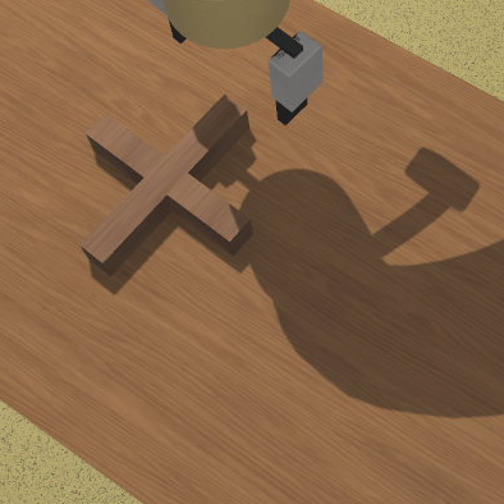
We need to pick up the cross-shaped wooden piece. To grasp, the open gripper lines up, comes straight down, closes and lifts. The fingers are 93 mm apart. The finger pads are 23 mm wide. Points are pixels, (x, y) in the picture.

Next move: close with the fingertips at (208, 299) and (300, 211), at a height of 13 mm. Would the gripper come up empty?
Yes
